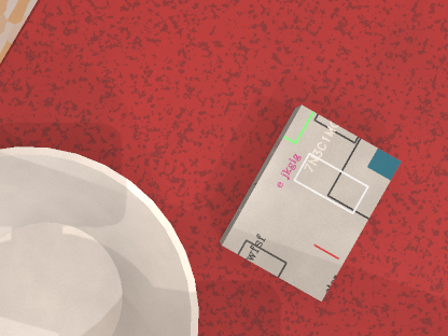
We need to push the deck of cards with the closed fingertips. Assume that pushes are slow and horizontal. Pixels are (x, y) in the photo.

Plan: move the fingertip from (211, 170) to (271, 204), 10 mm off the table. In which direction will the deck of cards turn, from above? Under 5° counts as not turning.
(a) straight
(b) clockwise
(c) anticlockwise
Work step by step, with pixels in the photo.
In the photo, it goes mostly right.
The center of mass is at (308, 202).
The push's line passes below the center of mass.
Pushing right, below the center of mass, turns it counterclockwise.
Answer: c
